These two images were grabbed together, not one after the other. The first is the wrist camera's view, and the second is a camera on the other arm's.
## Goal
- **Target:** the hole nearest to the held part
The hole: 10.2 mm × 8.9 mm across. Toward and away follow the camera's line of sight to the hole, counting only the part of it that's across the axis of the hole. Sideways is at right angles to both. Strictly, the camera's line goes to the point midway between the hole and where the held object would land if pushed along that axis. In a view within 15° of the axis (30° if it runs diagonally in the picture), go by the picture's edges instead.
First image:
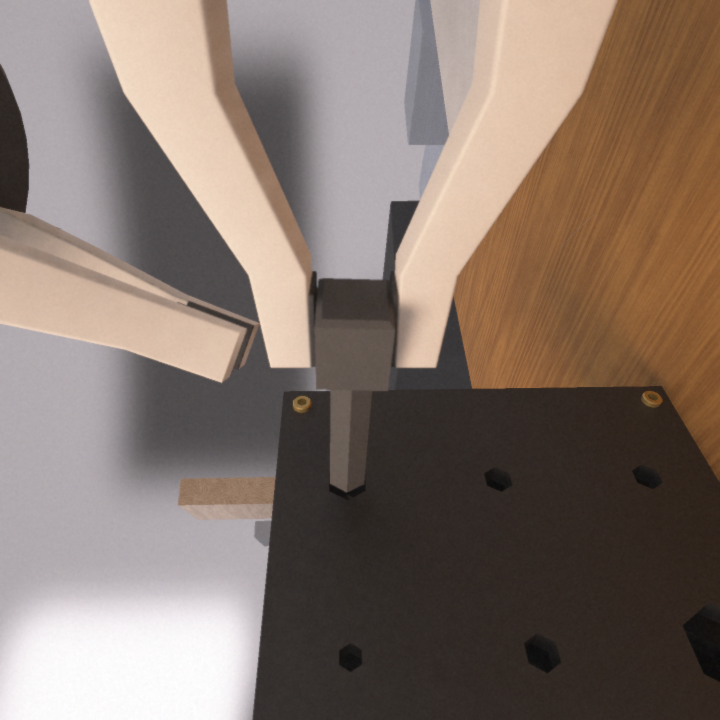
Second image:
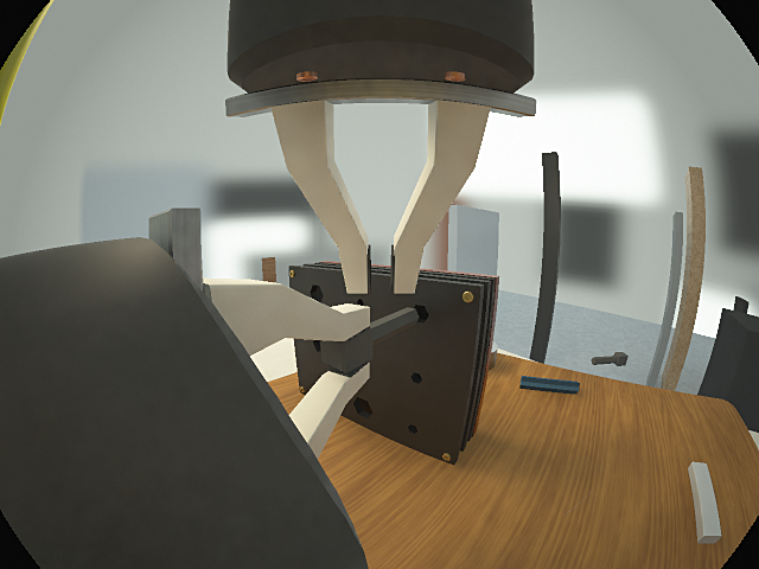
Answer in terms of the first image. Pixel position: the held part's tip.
(347, 475)

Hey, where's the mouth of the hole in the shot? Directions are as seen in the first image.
(347, 481)

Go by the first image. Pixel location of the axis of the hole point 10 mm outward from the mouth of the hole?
(347, 457)

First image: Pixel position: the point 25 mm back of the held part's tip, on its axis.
(350, 406)

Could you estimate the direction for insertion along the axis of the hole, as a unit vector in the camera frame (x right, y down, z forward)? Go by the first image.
[0.00, 0.72, 0.69]

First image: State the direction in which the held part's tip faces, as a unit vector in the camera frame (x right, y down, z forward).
[-0.03, 0.70, 0.71]

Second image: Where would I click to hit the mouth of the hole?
(419, 313)

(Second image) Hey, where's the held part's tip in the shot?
(411, 315)

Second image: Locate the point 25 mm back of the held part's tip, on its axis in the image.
(379, 330)

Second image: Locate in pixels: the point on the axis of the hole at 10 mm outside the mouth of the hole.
(409, 318)

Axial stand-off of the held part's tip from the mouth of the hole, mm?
5.4 mm

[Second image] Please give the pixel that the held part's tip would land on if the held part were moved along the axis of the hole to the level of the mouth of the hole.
(416, 313)

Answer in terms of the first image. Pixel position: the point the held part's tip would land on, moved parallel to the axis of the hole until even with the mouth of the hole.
(347, 488)

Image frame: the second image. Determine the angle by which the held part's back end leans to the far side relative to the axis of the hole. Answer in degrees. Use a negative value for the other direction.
+2

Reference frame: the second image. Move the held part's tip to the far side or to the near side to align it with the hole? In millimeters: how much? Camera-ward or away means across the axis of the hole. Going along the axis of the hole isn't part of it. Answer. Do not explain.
1.5 mm to the near side

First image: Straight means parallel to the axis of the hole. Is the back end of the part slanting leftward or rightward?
It slants rightward.

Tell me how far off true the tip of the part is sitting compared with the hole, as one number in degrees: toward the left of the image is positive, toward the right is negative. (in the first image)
2°
